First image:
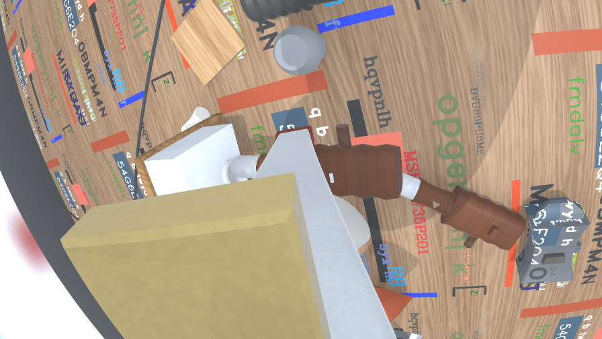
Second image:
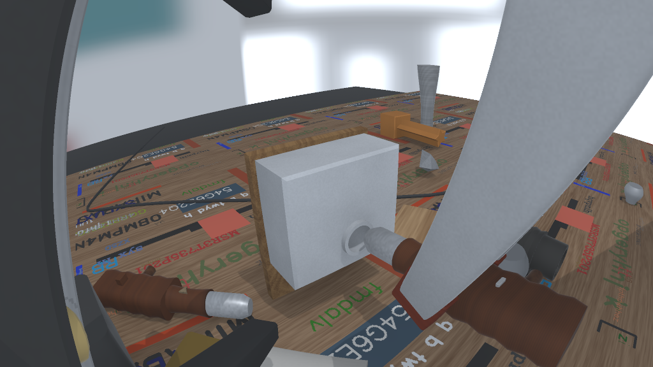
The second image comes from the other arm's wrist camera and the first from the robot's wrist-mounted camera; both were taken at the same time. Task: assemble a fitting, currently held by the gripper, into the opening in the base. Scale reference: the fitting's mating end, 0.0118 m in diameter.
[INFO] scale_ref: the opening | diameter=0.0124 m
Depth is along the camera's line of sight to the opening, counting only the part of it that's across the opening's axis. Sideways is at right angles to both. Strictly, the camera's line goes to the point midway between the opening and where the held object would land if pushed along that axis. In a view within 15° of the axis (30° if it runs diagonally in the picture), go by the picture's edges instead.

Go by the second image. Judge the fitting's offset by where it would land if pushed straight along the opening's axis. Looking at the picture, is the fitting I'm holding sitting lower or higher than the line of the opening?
higher
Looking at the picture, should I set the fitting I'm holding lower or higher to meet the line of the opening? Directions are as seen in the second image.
lower
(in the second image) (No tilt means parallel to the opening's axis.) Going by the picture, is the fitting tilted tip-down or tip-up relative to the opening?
tip-down
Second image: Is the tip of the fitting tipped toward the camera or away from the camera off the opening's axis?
away
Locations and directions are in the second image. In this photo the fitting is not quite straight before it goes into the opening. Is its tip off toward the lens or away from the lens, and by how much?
Away from the lens, 4.5°
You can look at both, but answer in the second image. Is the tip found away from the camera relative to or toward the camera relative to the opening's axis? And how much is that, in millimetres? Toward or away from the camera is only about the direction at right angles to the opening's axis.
away, 3 mm
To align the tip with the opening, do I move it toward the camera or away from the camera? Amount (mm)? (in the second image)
toward, 3 mm
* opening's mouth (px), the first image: [234, 173]
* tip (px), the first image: [235, 166]
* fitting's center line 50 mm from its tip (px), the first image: [318, 169]
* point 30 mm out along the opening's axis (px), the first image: [282, 172]
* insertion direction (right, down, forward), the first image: [-0.91, 0.02, 0.42]
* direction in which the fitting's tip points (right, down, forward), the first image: [-0.87, -0.03, 0.49]
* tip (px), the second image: [370, 237]
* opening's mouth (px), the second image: [360, 239]
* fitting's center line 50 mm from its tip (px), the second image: [471, 289]
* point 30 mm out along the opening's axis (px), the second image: [413, 274]
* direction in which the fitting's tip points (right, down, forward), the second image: [-0.55, -0.22, 0.80]
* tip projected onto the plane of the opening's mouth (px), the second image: [367, 235]
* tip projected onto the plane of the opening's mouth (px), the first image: [232, 166]
